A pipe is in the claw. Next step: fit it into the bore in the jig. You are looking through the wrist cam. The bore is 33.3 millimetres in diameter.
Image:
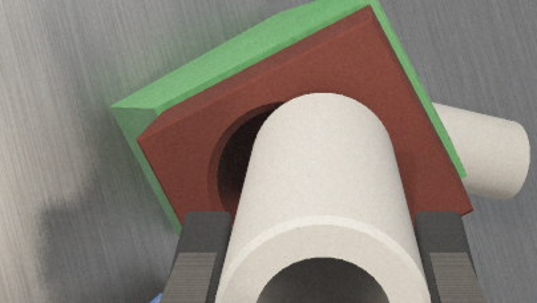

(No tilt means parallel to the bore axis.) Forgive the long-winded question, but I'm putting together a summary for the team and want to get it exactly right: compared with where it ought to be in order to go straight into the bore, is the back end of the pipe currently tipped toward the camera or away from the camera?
Away

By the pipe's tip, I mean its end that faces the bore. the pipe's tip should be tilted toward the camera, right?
no

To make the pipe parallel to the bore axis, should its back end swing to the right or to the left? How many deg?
left, 2.4 degrees

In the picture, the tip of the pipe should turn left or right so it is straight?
right

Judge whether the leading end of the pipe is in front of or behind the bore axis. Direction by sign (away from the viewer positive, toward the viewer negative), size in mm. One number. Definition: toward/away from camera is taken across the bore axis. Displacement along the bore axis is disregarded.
-7.1

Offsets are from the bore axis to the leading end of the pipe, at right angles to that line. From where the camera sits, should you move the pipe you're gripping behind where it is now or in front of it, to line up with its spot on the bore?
Behind

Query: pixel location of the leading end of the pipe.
(323, 162)

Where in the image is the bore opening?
(287, 182)

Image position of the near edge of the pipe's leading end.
(335, 93)

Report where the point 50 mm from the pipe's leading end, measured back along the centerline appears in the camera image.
(323, 267)

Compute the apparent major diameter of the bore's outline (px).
145 px

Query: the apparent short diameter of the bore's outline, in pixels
142 px

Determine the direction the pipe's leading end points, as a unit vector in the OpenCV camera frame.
[0.00, -0.09, 1.00]

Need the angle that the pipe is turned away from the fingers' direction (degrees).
11.2 degrees

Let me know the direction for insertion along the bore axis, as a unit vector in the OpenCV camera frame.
[0.03, -0.03, 1.00]

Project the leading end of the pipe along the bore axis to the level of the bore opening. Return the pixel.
(323, 157)
